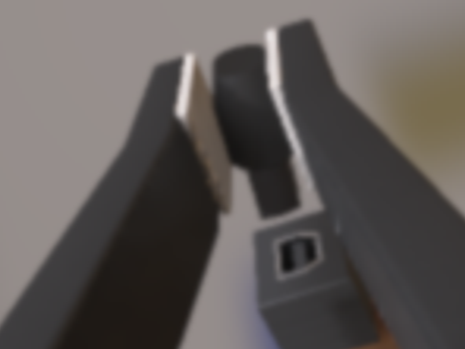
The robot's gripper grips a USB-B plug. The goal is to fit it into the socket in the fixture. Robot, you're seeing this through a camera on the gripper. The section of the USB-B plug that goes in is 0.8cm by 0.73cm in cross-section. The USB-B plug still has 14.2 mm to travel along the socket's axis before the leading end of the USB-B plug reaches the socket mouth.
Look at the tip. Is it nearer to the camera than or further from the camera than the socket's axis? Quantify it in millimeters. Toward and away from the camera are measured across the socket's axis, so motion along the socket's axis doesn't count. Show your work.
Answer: Tip at (280, 202), socket at (298, 253)
Gap along the axis ≈ 14.2 mm
Pushed straight in, it lands at (307, 256)
Its miss has a component of 7.6 px nearer to the camera
Scale that way ≈ 4.04 px/mm
Offset = 7.6 / 4.04 = 1.9 mm
=> Nearer, 1.9 mm
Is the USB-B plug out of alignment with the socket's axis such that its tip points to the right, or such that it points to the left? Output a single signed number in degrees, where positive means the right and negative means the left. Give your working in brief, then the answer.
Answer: Tip at (280, 202)
20 mm back along its center line: (253, 107)
If it were straight, that would be at (239, 118)
The difference has a component of 17.1 px to the right
At about 5.98 px/mm, that's 17.1 / 5.98 = 2.9 mm
Its tail end leans asin(2.9 / 20) = 8° that way, so its tip points to the left
=> -8
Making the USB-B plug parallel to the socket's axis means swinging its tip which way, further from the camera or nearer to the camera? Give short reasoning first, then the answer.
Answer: If it were straight, the USB-B plug would be seen about 49° from end-on
It's seen about 54° from end-on
Its tail end leans 54 - 49 = 5° further from the camera, so its tip points nearer to the camera
=> Further
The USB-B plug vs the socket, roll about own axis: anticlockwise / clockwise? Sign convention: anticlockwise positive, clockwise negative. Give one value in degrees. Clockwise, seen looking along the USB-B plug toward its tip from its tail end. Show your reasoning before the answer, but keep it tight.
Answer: Across its tip, its midline runs from (261, 206) to (301, 198)
Matched to the socket, that would run from (261, 207) to (300, 198)
So it's rolled about 1° clockwise
=> -1
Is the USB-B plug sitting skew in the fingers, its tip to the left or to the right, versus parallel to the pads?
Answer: Left
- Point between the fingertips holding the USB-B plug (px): (250, 91)
